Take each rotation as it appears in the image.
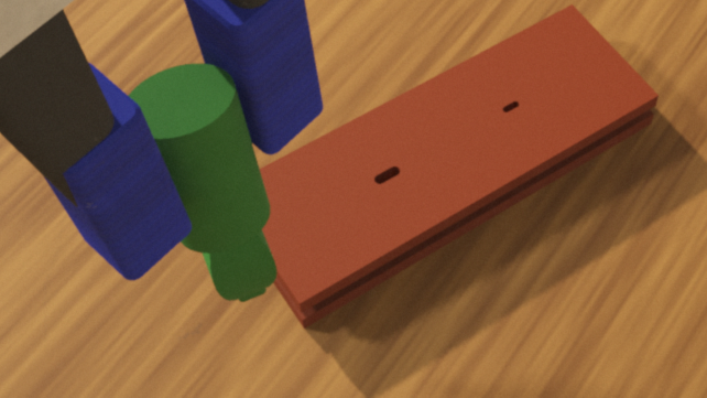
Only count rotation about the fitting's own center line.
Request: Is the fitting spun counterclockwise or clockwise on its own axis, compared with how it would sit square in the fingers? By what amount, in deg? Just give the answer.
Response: Clockwise, 24.1 degrees
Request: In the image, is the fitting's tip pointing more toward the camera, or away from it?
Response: Away
